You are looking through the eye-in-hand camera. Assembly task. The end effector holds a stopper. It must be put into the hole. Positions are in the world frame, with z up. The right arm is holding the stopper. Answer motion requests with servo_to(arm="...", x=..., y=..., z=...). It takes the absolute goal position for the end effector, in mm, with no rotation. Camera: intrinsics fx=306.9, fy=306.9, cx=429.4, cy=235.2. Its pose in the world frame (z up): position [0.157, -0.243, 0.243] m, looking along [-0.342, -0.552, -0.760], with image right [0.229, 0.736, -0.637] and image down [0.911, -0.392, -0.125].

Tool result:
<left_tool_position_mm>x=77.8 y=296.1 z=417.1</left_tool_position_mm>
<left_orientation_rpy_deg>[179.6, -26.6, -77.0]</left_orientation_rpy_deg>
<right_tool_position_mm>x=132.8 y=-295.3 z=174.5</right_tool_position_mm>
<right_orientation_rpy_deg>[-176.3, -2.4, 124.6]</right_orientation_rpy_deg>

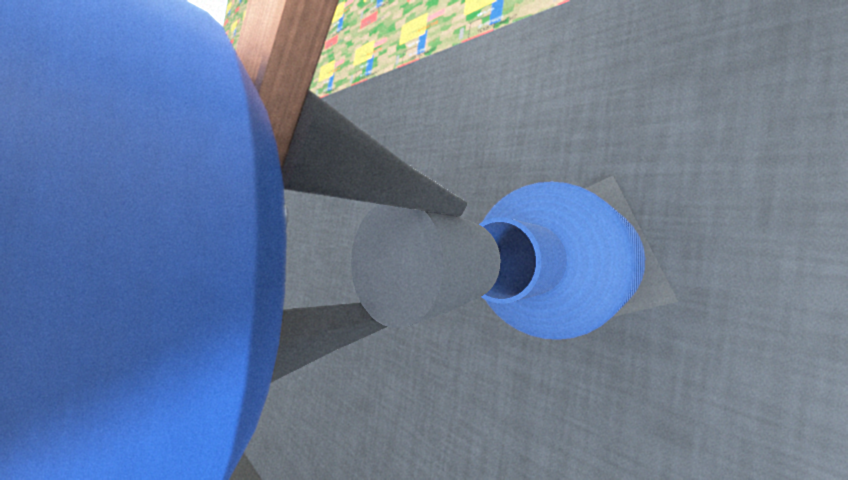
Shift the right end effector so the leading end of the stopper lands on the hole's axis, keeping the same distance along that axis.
servo_to(arm="right", x=132.8, y=-295.3, z=174.5)
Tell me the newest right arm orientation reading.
[-176.3, -2.4, 124.6]
